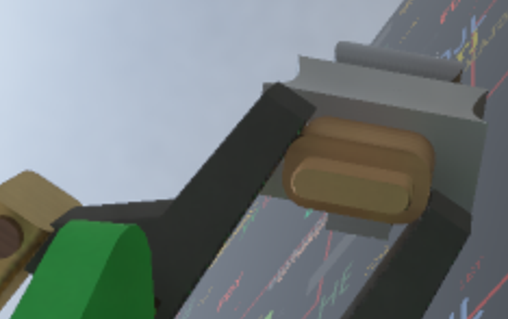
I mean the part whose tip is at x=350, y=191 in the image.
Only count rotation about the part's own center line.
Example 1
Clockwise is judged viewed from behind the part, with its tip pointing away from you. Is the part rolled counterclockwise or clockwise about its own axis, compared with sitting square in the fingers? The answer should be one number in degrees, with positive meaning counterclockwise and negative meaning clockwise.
-25
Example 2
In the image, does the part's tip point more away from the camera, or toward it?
toward
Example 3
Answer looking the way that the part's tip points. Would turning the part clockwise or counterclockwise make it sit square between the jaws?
counterclockwise
